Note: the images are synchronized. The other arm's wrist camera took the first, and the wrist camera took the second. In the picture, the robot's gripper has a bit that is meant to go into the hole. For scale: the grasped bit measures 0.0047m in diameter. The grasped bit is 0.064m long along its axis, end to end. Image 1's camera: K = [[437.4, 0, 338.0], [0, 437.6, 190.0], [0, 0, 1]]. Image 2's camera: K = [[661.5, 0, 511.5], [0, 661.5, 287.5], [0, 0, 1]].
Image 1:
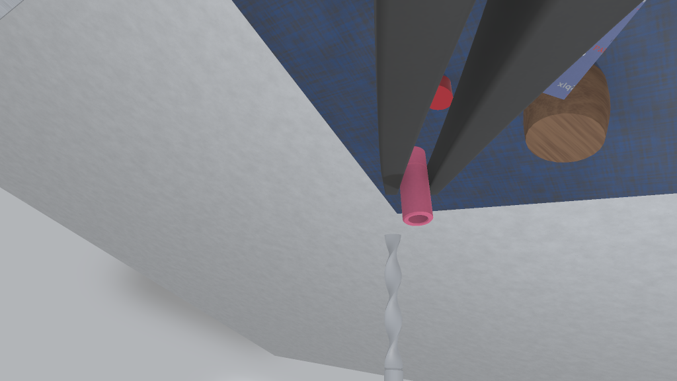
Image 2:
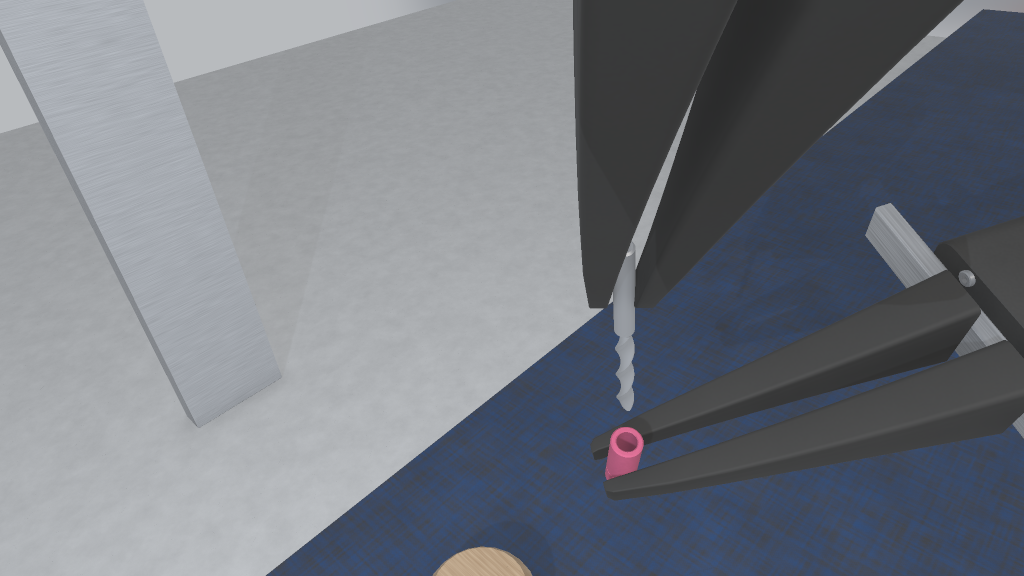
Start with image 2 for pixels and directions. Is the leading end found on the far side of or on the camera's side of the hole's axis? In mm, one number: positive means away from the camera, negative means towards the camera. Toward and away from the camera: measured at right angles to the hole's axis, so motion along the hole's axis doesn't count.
8
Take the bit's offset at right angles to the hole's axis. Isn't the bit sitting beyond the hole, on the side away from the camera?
Yes
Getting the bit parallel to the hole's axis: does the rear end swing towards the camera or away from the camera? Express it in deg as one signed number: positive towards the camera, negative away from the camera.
0.2
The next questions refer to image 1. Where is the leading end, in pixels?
(392, 235)
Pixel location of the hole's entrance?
(418, 219)
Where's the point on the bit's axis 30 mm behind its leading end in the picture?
(393, 345)
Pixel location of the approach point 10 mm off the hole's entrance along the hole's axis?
(421, 251)
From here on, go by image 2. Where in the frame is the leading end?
(625, 404)
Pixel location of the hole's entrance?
(627, 441)
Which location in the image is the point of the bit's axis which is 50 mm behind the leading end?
(623, 291)
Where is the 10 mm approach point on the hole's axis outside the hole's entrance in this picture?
(630, 425)
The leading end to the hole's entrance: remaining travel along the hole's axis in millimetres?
6 mm
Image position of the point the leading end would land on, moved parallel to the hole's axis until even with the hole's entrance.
(623, 413)
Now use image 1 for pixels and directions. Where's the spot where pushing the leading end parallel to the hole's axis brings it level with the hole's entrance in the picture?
(391, 217)
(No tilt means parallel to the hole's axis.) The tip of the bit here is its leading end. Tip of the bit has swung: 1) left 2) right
2
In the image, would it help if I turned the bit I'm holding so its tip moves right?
No
